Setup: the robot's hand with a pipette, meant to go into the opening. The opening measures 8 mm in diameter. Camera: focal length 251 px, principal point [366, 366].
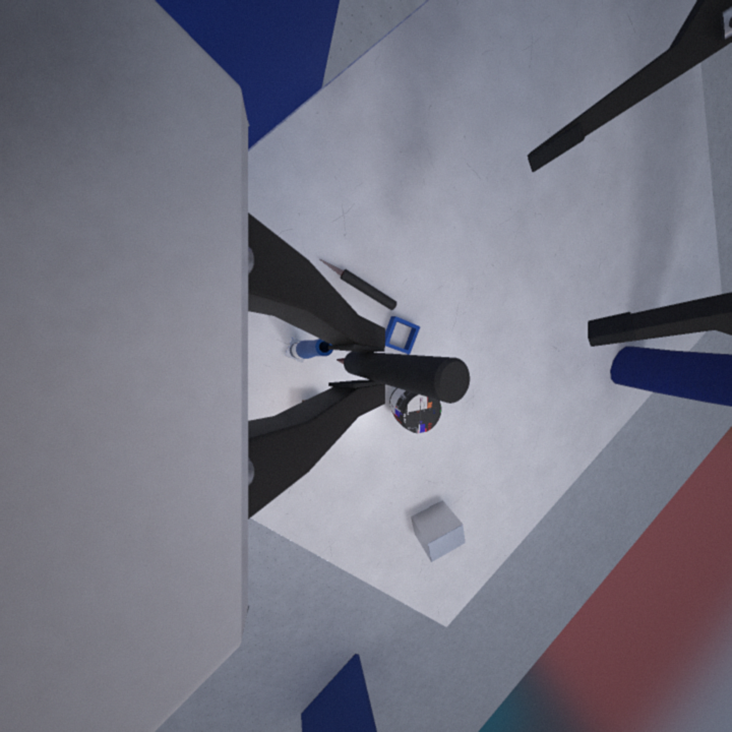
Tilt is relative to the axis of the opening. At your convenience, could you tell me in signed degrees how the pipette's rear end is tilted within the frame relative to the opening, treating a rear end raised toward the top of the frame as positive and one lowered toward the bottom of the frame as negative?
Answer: -2°
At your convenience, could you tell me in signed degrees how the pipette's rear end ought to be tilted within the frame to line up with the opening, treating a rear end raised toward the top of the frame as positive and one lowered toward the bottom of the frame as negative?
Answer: +2°
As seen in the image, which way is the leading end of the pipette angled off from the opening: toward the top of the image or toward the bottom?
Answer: top
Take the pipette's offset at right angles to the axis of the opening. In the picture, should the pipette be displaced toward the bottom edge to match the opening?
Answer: No
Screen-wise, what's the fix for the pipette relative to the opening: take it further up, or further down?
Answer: Take it further up on the screen.
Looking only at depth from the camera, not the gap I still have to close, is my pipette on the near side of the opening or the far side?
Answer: It's on the far side.
